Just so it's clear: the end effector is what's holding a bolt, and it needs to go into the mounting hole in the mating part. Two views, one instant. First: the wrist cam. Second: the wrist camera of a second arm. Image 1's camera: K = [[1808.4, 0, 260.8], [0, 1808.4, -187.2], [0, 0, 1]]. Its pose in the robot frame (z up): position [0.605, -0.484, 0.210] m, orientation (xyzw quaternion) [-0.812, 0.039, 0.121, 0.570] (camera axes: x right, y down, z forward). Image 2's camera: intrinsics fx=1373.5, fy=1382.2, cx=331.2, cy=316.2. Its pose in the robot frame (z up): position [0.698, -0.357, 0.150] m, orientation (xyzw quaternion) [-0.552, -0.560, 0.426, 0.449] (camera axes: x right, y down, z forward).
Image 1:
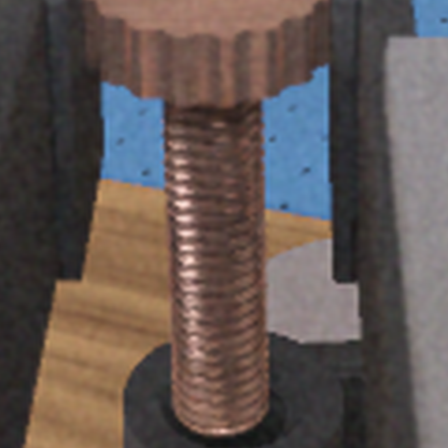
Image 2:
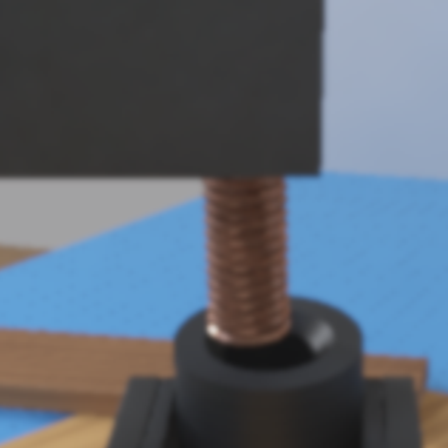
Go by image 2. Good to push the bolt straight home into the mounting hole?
No. Move the bolt 1.8 mm to the right and 0.9 mm nearer to the camera. Then push it straight in.
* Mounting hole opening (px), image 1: (233, 398)
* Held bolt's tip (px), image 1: (221, 405)
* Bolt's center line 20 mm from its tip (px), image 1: (215, 200)
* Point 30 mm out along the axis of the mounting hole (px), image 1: (238, 85)
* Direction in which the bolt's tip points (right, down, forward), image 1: [0.01, 0.93, 0.38]
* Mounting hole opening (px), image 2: (268, 338)
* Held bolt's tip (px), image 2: (249, 327)
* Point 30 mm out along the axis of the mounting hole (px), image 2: (261, 32)
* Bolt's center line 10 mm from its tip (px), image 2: (246, 231)
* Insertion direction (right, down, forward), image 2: [0.00, 0.88, 0.48]
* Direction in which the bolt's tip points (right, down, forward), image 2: [0.00, 0.89, 0.45]
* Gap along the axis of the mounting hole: 0.8 mm
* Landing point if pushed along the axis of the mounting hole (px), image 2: (249, 334)
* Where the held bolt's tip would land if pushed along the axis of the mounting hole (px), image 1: (221, 412)
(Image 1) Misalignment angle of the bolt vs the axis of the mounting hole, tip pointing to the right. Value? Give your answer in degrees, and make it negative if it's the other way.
1.9
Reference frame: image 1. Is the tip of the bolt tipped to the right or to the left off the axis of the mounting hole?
Right
